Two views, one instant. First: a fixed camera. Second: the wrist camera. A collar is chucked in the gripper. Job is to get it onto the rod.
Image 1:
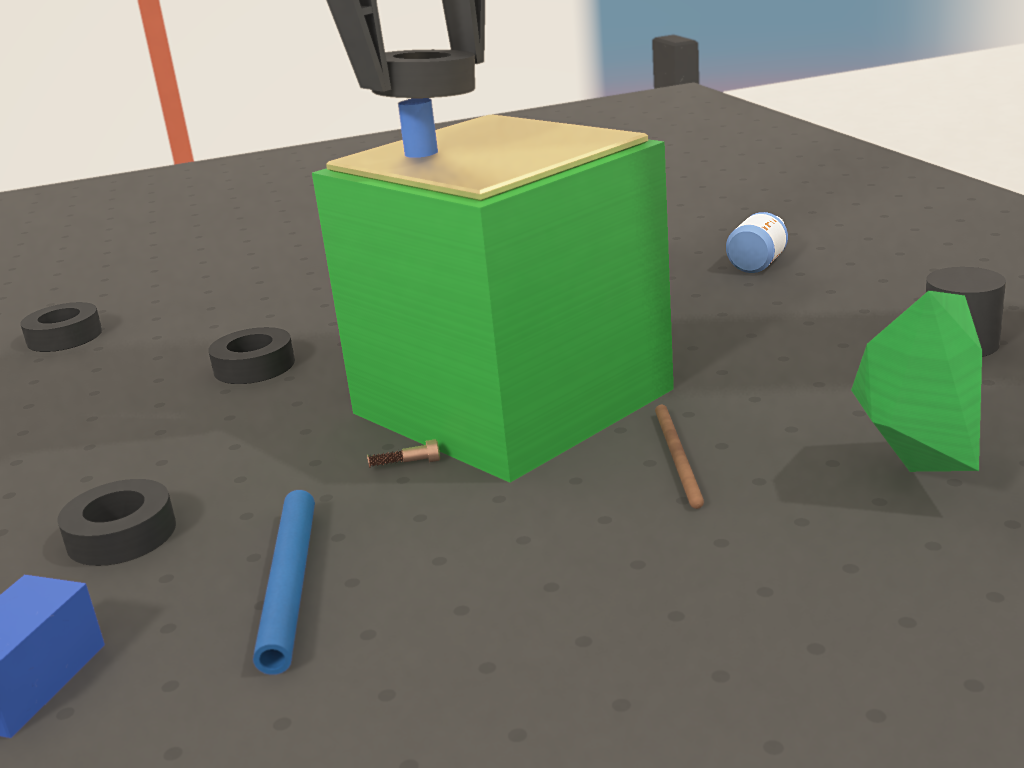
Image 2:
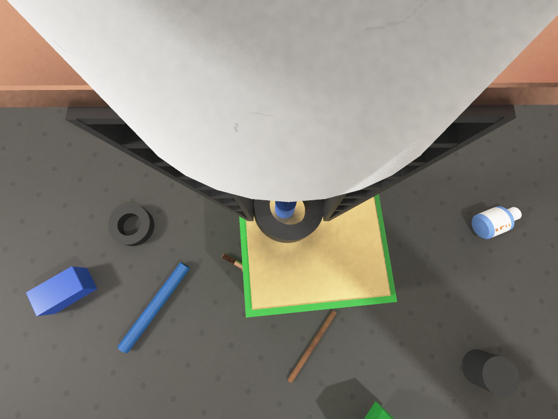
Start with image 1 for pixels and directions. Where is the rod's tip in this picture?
(414, 101)
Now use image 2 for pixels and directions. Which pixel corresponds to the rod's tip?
(285, 200)
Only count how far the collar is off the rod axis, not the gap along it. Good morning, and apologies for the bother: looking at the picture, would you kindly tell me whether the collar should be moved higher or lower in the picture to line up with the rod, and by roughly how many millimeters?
Higher, by 6.2 mm
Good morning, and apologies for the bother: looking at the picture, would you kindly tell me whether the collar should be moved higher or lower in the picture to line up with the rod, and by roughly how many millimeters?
Higher, by 6.2 mm
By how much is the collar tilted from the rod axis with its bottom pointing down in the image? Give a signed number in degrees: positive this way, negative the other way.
-1
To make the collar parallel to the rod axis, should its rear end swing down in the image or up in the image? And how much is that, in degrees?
up, 1°
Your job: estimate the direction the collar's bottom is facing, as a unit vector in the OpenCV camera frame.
[-0.12, 0.21, 0.97]
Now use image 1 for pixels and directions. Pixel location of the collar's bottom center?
(423, 90)
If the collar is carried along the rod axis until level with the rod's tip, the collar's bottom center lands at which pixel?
(425, 103)
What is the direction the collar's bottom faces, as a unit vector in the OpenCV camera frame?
[0.02, 0.92, 0.39]
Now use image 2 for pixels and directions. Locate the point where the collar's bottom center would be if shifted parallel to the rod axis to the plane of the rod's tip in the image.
(286, 211)
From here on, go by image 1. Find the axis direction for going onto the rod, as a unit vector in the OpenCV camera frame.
[0.09, 0.90, 0.42]
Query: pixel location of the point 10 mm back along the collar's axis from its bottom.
(422, 60)
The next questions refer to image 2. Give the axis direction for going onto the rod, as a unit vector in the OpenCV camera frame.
[-0.03, 0.23, 0.97]
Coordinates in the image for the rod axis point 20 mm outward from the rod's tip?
(287, 189)
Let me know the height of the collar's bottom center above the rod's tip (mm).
4.3 mm
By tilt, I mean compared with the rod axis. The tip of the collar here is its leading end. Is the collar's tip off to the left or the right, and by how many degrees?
The left, 5°
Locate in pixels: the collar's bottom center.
(286, 209)
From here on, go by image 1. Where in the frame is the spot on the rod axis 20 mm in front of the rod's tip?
(407, 42)
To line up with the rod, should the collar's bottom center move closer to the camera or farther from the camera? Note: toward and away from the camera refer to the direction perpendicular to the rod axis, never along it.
farther
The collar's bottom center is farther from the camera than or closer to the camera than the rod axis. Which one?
closer
